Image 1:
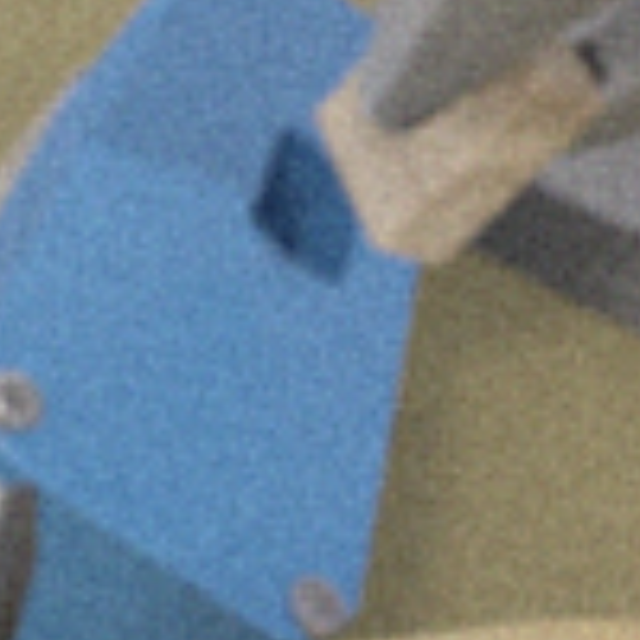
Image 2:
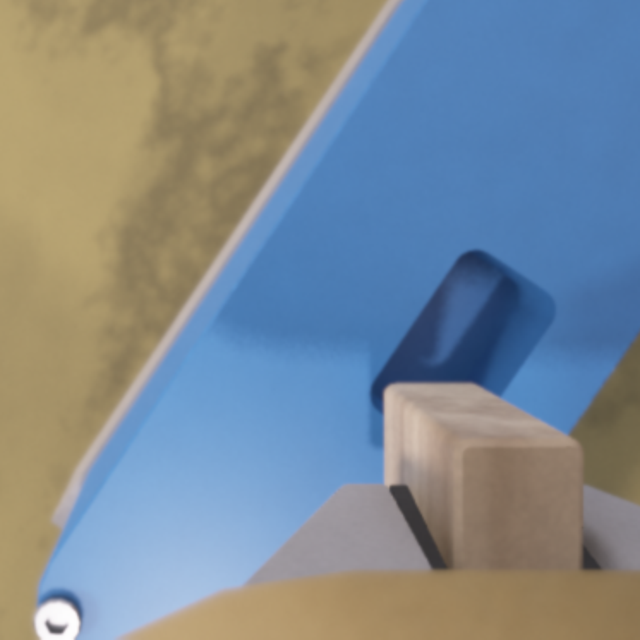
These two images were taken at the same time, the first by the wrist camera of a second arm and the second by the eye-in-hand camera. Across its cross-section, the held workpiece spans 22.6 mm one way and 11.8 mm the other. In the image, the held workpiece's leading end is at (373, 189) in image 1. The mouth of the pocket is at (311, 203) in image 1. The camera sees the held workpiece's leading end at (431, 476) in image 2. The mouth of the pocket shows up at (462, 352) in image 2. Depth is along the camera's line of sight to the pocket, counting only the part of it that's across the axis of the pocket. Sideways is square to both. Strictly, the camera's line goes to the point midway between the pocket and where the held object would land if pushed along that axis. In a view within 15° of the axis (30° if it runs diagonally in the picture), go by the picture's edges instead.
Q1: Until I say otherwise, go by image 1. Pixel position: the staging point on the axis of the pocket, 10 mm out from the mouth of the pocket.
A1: (355, 157)
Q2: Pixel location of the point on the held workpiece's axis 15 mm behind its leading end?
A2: (453, 109)
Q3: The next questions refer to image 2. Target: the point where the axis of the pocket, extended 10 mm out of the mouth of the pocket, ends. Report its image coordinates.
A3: (482, 366)
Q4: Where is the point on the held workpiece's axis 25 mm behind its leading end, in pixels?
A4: (502, 547)
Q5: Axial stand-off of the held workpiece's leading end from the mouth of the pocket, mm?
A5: 16.5 mm
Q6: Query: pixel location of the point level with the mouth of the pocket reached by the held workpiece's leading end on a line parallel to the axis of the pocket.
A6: (405, 439)
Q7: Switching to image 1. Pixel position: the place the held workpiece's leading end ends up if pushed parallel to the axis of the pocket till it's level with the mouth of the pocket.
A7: (294, 267)
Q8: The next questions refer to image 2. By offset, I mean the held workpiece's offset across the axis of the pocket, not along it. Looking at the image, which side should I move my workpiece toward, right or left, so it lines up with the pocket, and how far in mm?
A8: Right, 7.6 mm
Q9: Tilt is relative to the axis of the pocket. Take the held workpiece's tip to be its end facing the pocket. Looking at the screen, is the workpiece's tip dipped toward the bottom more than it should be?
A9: Yes
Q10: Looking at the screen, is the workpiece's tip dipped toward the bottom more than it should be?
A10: Yes
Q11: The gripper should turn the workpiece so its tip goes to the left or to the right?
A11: So the tip goes to the right.
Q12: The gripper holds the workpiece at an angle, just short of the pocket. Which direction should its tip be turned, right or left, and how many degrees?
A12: Right, 3 degrees
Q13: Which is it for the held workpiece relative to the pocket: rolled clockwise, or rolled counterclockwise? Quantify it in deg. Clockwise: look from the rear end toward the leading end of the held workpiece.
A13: counterclockwise, 33 degrees
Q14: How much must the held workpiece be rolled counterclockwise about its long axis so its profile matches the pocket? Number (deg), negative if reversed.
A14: -33
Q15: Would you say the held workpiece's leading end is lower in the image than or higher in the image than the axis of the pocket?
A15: lower
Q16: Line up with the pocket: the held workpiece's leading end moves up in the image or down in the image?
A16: up
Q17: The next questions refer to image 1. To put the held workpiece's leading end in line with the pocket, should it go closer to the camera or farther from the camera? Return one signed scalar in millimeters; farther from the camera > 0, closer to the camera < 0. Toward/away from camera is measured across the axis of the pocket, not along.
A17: 13.6
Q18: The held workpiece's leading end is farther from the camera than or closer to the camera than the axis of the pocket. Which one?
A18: closer
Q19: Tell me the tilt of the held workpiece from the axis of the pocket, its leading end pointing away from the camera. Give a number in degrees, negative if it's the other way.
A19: -4
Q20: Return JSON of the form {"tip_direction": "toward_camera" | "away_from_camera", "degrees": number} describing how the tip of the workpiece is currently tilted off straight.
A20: {"tip_direction": "toward_camera", "degrees": 4}
